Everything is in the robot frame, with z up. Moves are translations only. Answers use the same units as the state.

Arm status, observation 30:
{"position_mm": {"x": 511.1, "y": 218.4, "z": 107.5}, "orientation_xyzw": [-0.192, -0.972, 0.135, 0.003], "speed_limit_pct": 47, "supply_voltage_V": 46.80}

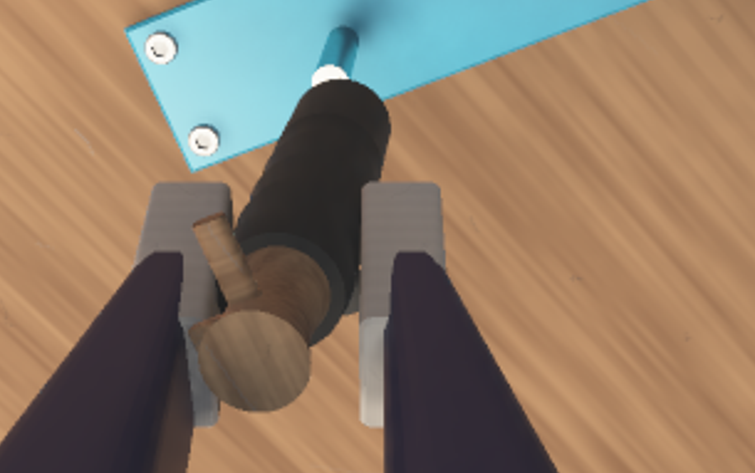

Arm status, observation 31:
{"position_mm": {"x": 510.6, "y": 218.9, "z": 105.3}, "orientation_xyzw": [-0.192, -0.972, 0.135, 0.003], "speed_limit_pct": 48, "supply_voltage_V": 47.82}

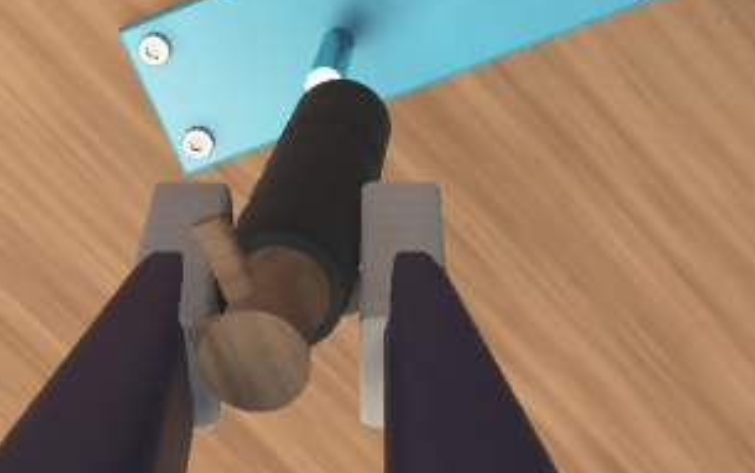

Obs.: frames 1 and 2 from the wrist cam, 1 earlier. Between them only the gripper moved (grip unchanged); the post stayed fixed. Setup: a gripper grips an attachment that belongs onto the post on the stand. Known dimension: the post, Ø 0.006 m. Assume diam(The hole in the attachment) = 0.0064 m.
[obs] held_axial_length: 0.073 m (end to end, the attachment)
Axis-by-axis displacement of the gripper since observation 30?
{"x": -0.5, "y": 0.5, "z": -2.2}
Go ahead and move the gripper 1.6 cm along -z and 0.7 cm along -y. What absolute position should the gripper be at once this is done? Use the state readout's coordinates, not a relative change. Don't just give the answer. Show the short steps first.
Now at {"x": 510.6, "y": 218.9, "z": 105.3}
Move by {"x": 0.0, "y": -7.0, "z": -16.0}
x: 510.6 + 0.0 = 510.6
y: 218.9 - 7.0 = 211.9
z: 105.3 - 16.0 = 89.3
So: {"x": 510.6, "y": 211.9, "z": 89.3}
